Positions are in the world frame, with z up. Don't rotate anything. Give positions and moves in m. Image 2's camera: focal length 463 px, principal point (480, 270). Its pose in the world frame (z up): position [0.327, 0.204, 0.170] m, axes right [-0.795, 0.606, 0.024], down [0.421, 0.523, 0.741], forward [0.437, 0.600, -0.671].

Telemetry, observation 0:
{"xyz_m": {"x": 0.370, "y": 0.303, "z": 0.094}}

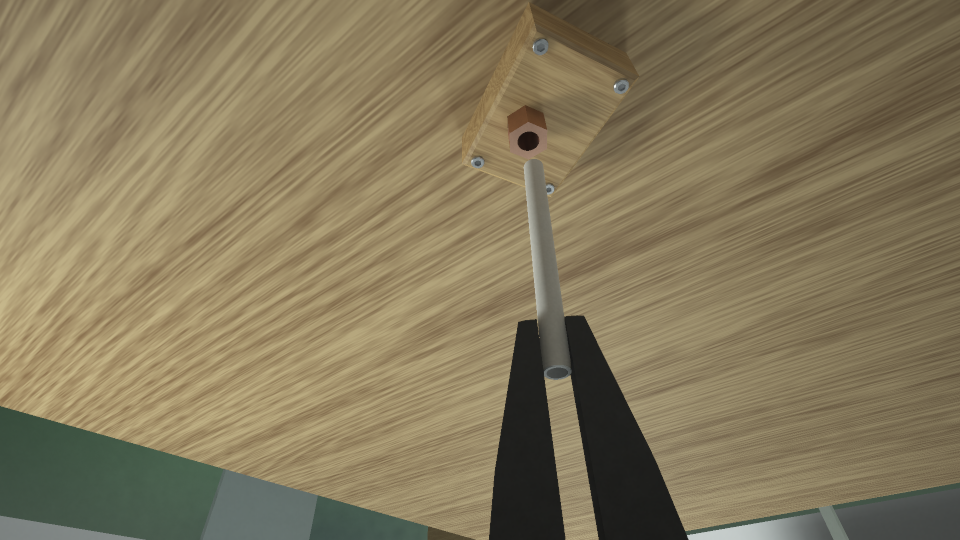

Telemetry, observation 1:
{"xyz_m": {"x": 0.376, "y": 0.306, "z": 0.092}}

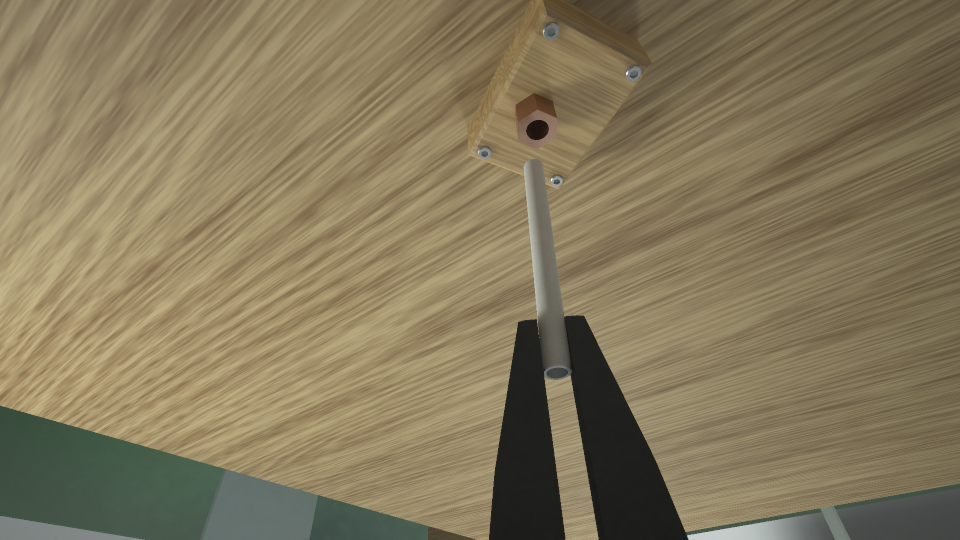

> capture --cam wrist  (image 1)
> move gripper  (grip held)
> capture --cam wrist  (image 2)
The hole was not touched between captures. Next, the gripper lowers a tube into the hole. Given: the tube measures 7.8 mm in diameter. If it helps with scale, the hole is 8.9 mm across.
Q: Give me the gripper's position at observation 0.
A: {"x": 0.370, "y": 0.303, "z": 0.094}

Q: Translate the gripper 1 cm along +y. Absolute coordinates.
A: {"x": 0.376, "y": 0.316, "z": 0.092}
